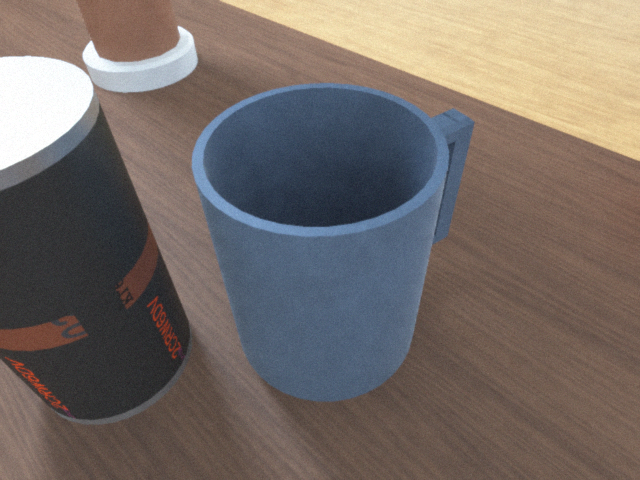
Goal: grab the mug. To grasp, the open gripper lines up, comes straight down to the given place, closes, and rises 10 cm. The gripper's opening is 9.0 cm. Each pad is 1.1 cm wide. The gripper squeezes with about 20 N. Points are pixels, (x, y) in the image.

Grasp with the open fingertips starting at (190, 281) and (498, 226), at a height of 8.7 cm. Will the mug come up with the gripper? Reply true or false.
false
